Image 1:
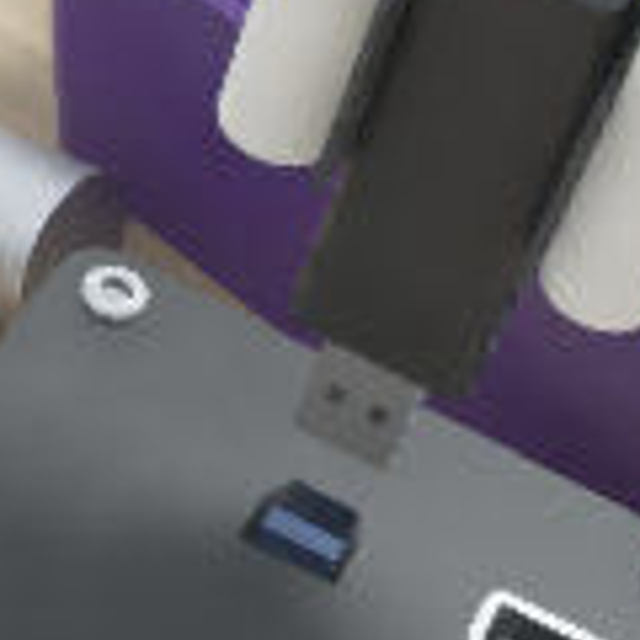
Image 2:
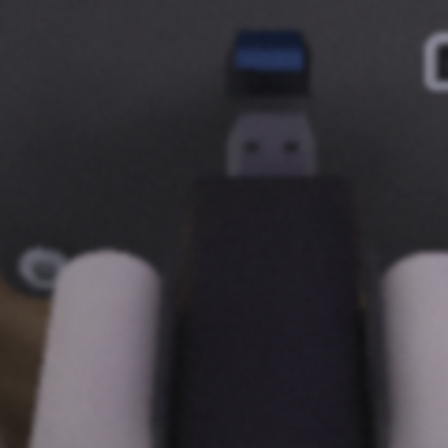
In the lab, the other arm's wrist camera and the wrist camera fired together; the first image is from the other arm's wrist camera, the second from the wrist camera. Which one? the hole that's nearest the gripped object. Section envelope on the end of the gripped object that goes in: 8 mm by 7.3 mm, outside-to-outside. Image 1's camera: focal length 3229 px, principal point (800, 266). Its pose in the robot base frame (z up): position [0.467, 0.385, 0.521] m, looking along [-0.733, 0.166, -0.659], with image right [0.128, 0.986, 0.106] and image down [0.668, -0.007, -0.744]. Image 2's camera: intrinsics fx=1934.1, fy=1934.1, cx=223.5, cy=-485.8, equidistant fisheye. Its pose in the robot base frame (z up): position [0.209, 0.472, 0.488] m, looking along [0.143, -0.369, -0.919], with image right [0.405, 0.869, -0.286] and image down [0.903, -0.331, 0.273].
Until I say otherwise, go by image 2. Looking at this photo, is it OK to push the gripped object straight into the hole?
Yes. It's lined up and straight, so slide it straight in.
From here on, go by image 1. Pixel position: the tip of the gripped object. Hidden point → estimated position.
(356, 420)
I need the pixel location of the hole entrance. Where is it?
(306, 527)
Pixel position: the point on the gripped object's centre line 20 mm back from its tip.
(426, 251)
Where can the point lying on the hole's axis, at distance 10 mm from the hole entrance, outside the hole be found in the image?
(338, 452)
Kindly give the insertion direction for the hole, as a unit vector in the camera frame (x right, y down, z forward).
[-0.35, 0.65, 0.68]
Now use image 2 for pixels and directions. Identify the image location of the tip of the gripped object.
(271, 143)
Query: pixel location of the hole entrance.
(269, 63)
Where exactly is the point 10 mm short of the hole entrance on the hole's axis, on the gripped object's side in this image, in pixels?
(269, 119)
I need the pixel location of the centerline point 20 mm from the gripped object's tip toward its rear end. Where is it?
(271, 277)
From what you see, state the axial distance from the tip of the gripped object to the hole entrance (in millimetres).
14.2
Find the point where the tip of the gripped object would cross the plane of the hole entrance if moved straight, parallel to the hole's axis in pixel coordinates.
(272, 62)
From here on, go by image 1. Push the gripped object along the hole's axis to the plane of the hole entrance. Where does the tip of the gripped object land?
(310, 528)
